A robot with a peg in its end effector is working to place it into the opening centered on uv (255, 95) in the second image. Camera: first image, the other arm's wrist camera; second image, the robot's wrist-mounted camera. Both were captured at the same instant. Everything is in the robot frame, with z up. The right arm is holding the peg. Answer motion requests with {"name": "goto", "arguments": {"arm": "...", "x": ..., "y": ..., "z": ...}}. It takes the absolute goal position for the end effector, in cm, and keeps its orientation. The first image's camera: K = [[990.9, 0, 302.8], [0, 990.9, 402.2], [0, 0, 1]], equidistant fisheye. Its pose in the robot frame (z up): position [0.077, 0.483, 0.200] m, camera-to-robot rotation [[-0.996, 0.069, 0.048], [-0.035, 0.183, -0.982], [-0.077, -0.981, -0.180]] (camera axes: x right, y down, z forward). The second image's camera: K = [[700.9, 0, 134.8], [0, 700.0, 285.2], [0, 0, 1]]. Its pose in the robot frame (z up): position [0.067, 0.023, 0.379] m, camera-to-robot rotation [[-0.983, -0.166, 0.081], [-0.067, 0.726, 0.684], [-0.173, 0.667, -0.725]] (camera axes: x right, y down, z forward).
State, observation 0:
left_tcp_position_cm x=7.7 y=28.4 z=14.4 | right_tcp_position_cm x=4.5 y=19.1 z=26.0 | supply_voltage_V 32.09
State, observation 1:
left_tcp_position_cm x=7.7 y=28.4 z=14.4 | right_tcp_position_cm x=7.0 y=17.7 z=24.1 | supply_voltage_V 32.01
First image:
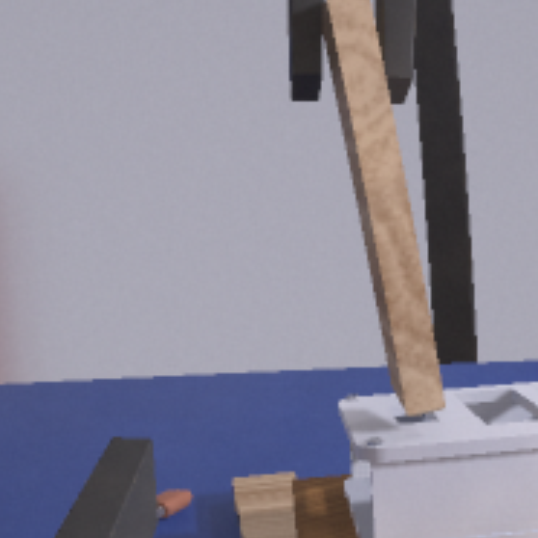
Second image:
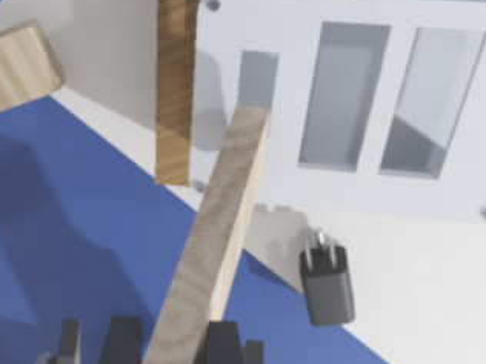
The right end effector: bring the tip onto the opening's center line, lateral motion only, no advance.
{"name": "goto", "arguments": {"arm": "right", "x": 7.1, "y": 16.1, "z": 24.1}}
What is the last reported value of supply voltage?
32.01 V
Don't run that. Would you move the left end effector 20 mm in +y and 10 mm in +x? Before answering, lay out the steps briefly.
Now at x=7.7 y=28.4 z=14.4
Move by x=1.0 y=2.0 z=0.0
x: 7.7 + 1.0 = 8.7
y: 28.4 + 2.0 = 30.4
z: 14.4 + 0.0 = 14.4
Final answer: {"name": "goto", "arguments": {"arm": "left", "x": 8.7, "y": 30.4, "z": 14.4}}
